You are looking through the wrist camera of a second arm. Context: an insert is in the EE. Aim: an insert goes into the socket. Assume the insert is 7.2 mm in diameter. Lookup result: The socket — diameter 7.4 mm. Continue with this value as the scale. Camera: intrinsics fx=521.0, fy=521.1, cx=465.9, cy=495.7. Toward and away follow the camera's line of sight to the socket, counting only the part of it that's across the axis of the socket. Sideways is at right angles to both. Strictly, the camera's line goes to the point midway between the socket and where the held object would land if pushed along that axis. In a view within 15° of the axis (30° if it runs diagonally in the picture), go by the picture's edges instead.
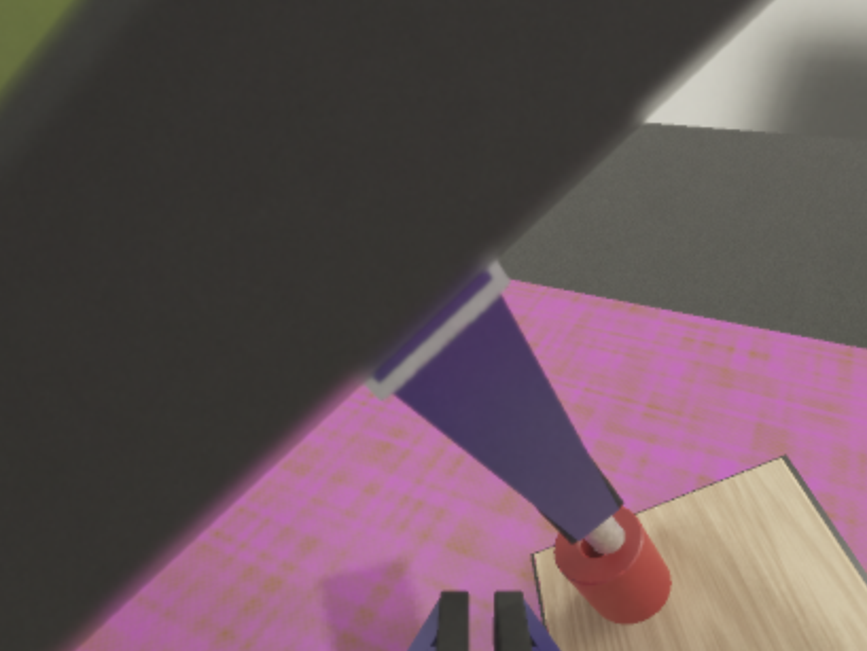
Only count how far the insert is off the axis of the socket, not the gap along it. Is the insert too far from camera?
No
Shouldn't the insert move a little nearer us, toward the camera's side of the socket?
No
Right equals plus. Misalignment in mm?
2.4 mm
